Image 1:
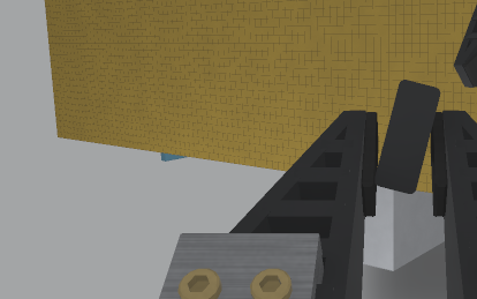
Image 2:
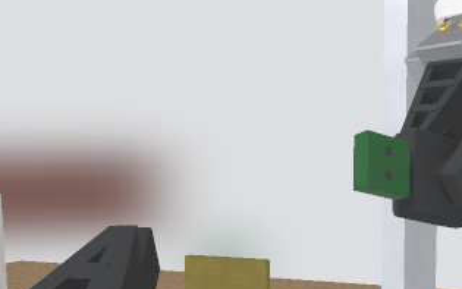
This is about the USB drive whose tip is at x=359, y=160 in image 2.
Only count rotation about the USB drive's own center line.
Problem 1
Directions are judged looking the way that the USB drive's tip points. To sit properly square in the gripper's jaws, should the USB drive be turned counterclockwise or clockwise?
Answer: Counterclockwise
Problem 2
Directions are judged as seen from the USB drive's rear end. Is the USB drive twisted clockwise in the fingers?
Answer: Yes
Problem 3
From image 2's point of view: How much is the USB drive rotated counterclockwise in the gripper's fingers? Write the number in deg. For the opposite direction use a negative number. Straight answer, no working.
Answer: 14
